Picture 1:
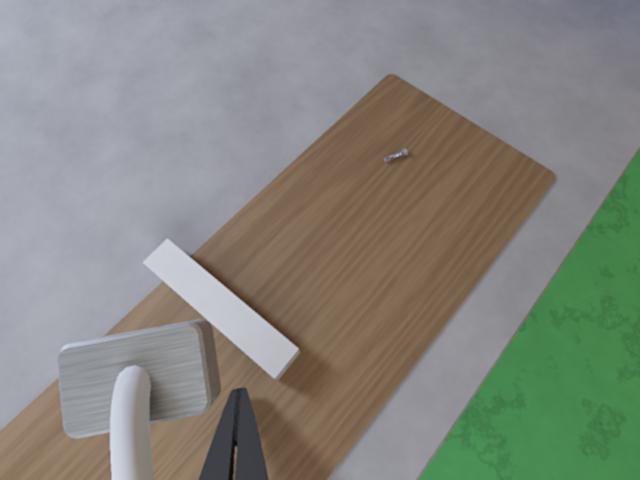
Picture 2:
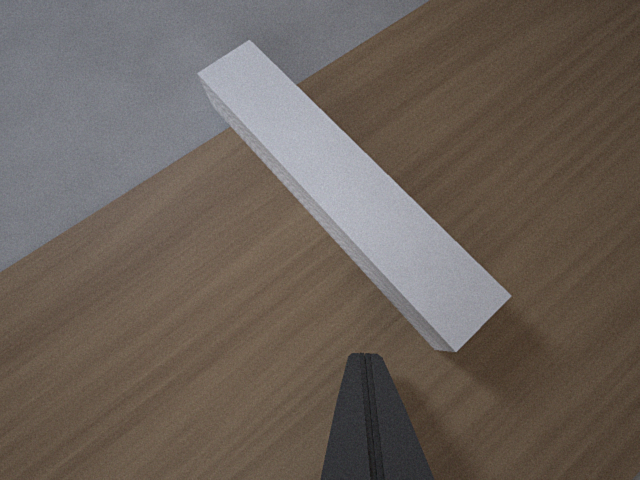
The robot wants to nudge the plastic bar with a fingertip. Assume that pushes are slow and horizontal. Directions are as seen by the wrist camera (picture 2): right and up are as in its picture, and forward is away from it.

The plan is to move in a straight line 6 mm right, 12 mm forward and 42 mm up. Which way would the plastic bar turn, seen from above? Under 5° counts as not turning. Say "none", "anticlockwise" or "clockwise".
anticlockwise

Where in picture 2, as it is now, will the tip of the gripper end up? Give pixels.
(374, 240)

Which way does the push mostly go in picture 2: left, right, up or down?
up

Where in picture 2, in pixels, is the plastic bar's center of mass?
(336, 184)
